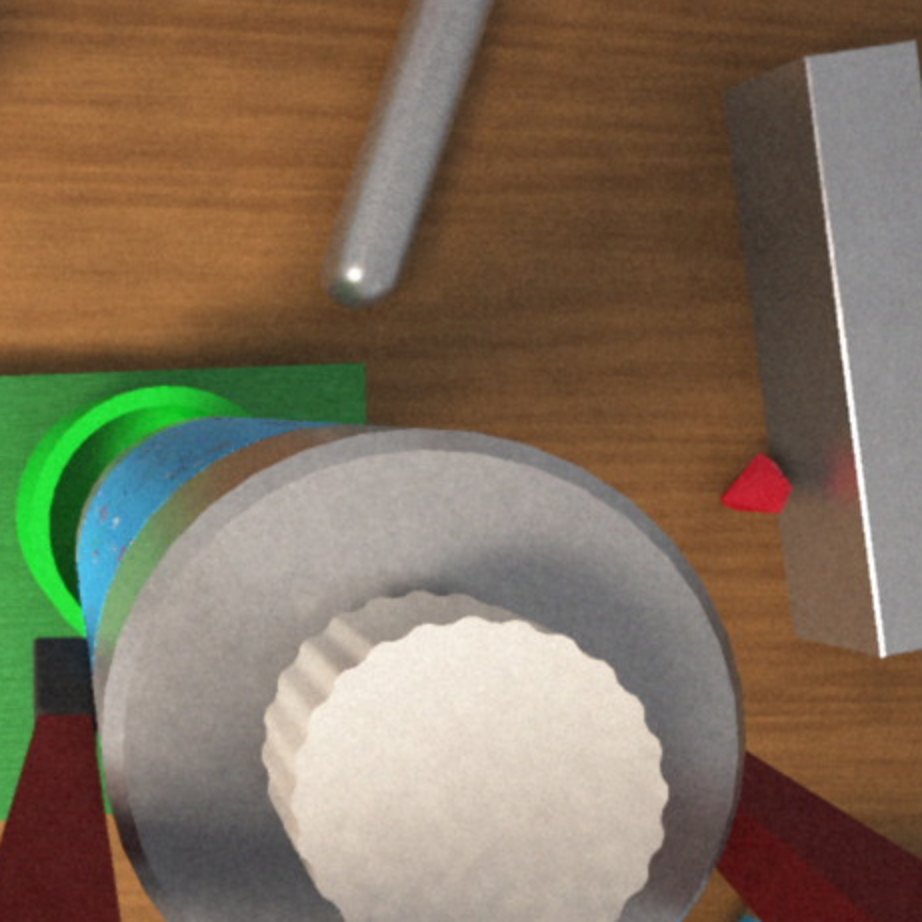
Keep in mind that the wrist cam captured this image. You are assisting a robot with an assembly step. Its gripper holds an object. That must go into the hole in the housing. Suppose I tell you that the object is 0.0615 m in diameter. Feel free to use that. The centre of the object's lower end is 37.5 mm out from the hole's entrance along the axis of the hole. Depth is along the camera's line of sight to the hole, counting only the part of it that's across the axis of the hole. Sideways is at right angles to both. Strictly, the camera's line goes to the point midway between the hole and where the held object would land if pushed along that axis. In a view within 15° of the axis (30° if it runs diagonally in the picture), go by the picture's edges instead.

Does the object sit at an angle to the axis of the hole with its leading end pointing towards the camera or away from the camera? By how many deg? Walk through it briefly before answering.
If it were straight, the object would be seen about 18° from end-on
It's seen about 12° from end-on
Its back end leans 18 - 12 = 6° towards the camera, so its leading end points away from the camera
Final answer: Away, 6 degrees

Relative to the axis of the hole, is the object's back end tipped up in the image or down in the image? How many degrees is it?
Down, 4 degrees

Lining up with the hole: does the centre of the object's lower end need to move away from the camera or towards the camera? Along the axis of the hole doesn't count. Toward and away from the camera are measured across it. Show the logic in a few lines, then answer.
Leading end at (211, 551), hole at (168, 525)
Gap along the axis ≈ 37.5 mm
Pushed straight in, it lands at (170, 534)
Its miss has a component of 6.2 px away from the camera
Scale that way ≈ 3.73 px/mm
Offset = 6.2 / 3.73 = 1.7 mm
Final answer: Towards

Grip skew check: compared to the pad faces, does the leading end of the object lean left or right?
Right
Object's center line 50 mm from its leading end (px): (256, 592)
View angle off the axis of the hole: 15 degrees
